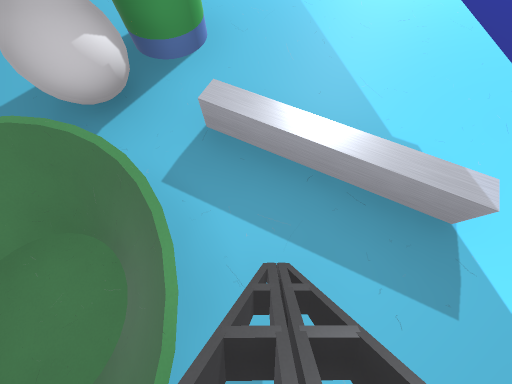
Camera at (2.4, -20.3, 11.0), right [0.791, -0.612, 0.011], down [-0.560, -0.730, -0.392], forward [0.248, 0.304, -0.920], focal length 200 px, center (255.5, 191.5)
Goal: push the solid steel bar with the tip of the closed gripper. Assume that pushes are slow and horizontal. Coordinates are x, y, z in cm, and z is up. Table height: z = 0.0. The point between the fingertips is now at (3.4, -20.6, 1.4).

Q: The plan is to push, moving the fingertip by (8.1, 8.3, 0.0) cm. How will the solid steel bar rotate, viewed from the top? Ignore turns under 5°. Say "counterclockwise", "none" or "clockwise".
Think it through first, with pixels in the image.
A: The push goes from (275, 268) to (288, 85).
In the image, it goes mostly up.
The center of mass is at (327, 148).
The push's line passes left of the center of mass.
Pushing up, left of the center of mass, turns it clockwise.
Answer: clockwise
